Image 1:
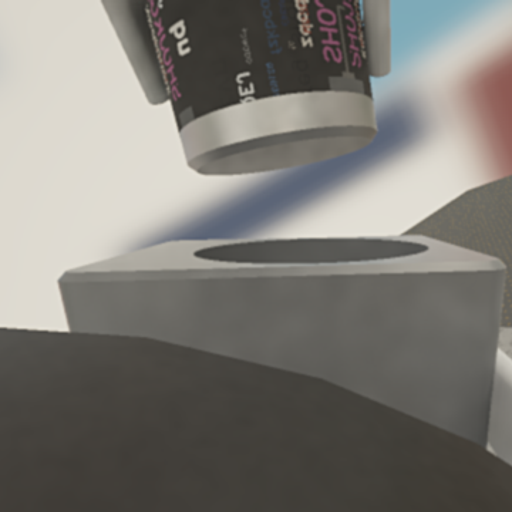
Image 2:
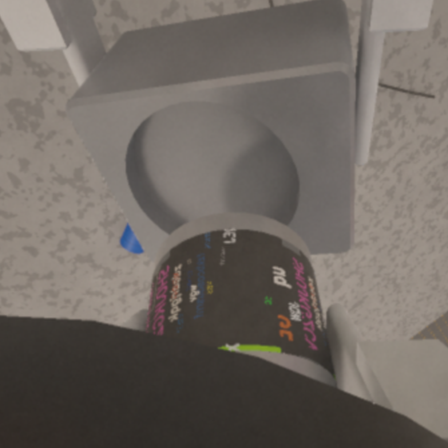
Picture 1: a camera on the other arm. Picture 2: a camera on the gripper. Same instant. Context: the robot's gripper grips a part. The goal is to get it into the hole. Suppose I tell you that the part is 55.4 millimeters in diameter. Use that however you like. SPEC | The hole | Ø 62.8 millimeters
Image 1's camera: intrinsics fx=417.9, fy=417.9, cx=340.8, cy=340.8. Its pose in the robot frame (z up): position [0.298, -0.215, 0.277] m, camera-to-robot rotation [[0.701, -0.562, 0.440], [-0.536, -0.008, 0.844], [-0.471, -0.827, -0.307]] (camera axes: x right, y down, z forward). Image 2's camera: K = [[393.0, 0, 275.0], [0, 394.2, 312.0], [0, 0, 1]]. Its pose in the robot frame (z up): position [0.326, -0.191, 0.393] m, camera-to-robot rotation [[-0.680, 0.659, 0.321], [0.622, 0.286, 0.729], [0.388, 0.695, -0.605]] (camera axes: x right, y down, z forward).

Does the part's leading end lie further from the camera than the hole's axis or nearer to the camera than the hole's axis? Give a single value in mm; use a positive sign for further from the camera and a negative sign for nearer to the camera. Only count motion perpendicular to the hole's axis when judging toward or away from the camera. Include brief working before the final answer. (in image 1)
Image 1: leading end at [285, 158], hole at [312, 247]
Image 2: leading end at [235, 270], hole at [213, 190]
Let g be the gap along the axis, d the offset away from image 1's camera, and s the offset to the right in image 1
s ≈ -6.6 mm
In image 1 it looks 25.9 mm out along the axis: 0.99 g + 0.1 d = 25.9
In image 2 it looks 24.3 mm out along the axis: 0.61 g + 0.69 d + 0.39 s = 24.3
Solving: g = 24.4 mm, d = 17.4 mm
So: 17.4

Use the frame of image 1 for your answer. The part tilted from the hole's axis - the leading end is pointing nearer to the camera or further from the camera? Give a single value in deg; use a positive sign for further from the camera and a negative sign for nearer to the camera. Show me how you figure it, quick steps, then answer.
Leading end at [285, 158]
30 mm back along its center line: [261, 41]
If it were straight, that would be at [278, 38]
The difference has a component of 1.3 px further from the camera
At about 1.37 px/mm, that's 1.3 / 1.37 = 0.9 mm
Its back end leans asin(0.9 / 30) = 2° that way, so its leading end points nearer to the camera
So: -2
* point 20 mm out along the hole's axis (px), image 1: [309, 169]
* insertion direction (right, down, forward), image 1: [0.02, 0.95, 0.32]
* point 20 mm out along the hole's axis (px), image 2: [204, 226]
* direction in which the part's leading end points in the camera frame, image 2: [-0.09, -0.80, 0.60]
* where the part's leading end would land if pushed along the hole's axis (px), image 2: [243, 225]
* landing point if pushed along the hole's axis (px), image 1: [289, 242]

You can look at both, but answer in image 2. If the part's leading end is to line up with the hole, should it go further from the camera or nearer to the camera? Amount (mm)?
nearer, 12.9 mm
